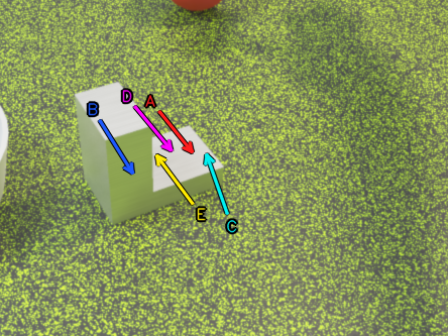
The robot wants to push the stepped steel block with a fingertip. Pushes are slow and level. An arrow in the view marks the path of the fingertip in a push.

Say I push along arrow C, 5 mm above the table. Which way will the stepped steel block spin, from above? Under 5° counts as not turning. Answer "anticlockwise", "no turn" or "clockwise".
anticlockwise
